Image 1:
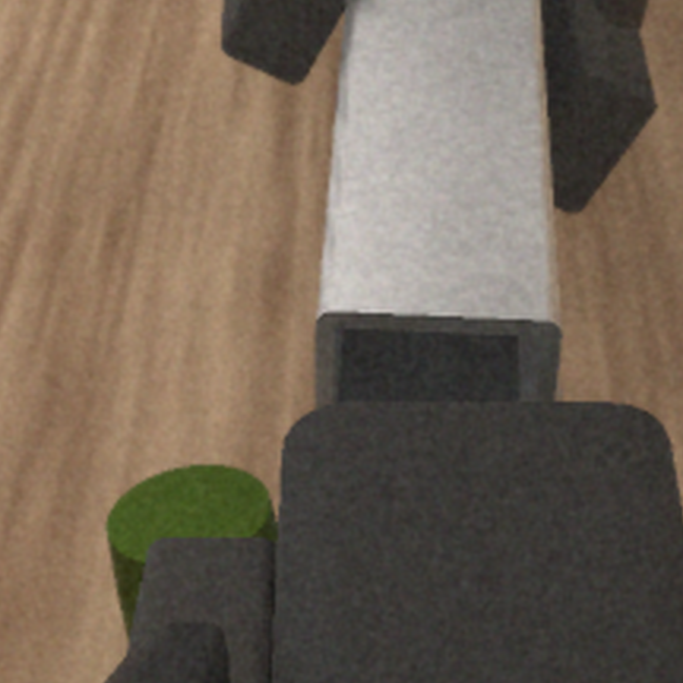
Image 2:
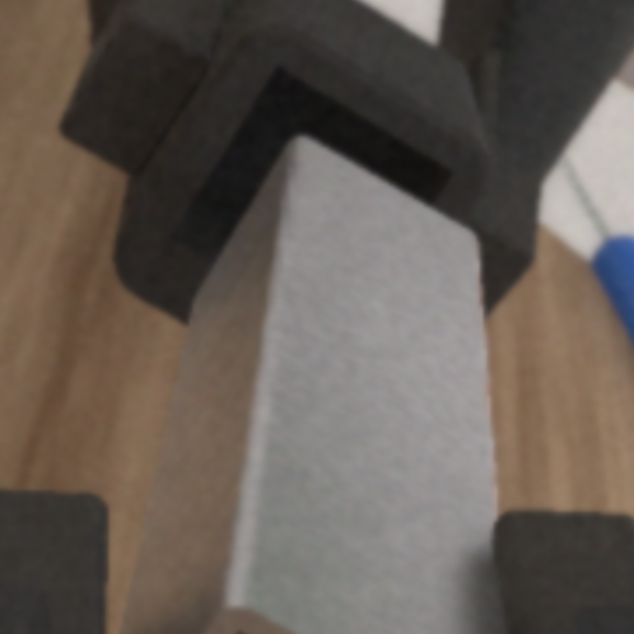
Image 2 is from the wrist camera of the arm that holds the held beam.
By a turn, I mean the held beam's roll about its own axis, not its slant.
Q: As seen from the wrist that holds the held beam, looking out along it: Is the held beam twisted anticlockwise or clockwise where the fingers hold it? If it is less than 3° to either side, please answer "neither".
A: clockwise

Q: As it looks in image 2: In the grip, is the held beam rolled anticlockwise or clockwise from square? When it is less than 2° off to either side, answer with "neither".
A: clockwise
